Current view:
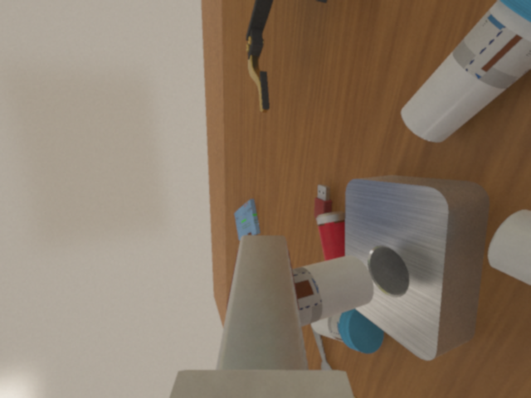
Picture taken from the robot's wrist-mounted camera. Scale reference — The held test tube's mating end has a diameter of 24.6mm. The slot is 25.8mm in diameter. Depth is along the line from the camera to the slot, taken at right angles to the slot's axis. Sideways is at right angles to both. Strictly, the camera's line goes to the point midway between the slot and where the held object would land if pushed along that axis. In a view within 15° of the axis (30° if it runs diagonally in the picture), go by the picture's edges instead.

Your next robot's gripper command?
It's lined up and straight, so push it straight in.
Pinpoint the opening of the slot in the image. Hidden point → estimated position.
(386, 270)
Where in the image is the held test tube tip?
(356, 279)
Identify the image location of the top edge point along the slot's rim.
(376, 248)
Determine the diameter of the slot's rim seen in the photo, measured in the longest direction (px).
52 px
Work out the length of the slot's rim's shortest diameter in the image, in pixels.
34 px
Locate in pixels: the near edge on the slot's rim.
(404, 265)
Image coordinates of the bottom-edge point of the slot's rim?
(397, 295)
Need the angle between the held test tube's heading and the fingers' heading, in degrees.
68°
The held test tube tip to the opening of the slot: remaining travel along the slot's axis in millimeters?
20.3 mm
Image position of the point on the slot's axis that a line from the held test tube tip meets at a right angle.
(356, 279)
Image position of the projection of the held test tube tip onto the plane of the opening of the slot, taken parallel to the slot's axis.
(386, 270)
